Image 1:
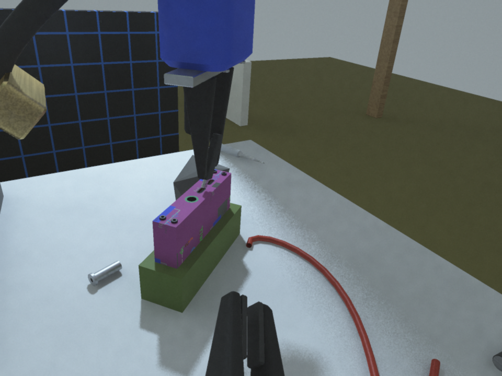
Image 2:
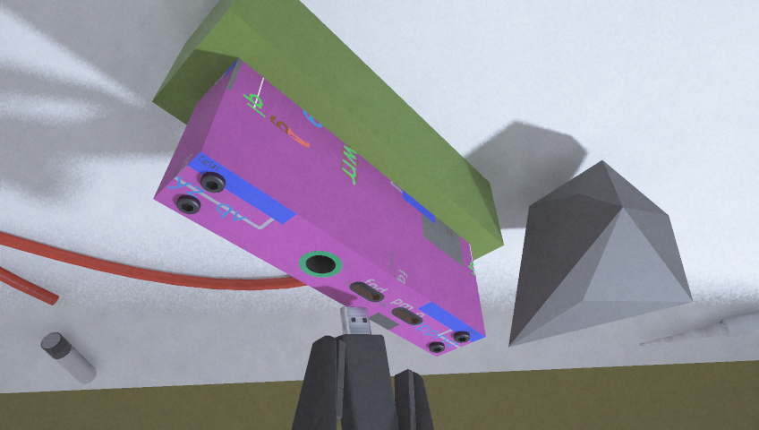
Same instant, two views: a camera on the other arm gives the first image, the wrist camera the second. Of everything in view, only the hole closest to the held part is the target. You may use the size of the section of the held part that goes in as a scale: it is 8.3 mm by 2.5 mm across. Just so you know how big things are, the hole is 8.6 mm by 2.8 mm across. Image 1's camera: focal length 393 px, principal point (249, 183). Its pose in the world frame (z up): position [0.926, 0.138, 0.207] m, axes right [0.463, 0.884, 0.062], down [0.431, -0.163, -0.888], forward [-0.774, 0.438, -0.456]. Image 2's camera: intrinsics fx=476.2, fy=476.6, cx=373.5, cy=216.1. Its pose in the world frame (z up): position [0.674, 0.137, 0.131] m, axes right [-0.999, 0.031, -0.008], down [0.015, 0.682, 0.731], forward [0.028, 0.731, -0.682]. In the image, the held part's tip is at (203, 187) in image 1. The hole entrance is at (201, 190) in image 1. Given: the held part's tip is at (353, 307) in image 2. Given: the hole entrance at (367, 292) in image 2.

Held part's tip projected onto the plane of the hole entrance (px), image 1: (203, 191)
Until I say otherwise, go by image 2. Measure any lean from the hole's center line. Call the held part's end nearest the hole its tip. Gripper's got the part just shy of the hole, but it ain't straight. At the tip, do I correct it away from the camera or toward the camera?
Away
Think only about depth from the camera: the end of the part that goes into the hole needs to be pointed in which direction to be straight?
Away from the camera
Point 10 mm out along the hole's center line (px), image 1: (201, 178)
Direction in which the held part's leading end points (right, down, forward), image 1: [-0.27, 0.95, 0.16]
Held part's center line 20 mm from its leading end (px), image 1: (210, 161)
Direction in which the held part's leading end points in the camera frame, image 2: [-0.16, -0.90, 0.40]
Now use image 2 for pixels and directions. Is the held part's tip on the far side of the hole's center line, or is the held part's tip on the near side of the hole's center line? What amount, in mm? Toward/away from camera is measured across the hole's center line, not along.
1 mm to the far side
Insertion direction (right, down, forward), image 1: [-0.06, 0.89, 0.46]
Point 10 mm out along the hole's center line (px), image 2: (366, 328)
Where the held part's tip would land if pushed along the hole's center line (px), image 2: (354, 294)
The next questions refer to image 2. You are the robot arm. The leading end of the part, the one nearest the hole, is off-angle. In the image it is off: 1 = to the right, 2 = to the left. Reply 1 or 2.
2
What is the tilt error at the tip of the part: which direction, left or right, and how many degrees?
Left, 10.2°
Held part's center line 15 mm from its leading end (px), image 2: (362, 371)
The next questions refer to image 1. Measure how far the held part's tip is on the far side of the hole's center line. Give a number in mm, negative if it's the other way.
-3
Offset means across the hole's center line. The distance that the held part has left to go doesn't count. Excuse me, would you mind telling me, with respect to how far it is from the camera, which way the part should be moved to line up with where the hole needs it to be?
Farther from the camera
